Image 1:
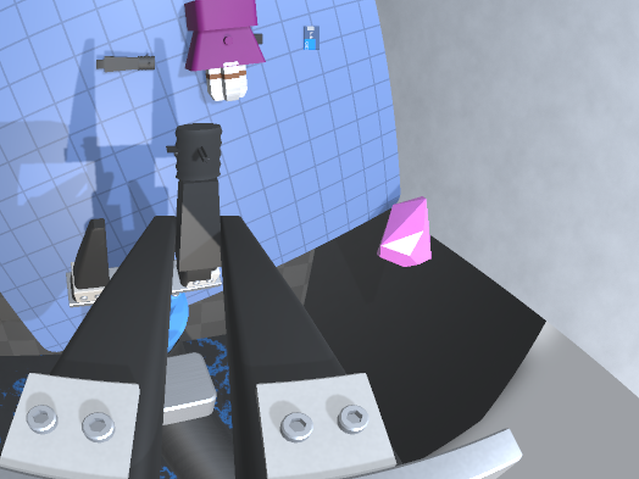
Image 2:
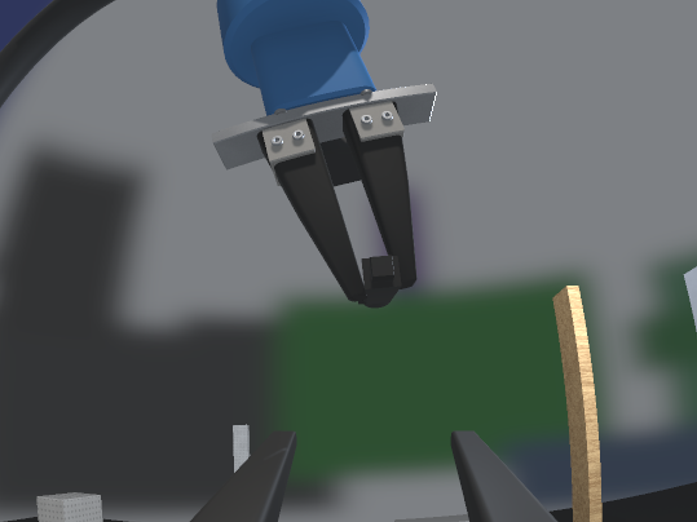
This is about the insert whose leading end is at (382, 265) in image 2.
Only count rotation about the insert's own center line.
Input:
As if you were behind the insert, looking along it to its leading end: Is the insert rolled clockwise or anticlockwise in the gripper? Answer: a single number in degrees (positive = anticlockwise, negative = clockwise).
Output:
+11
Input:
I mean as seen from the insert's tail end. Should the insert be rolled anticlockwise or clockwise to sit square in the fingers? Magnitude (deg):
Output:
Clockwise, 11 degrees
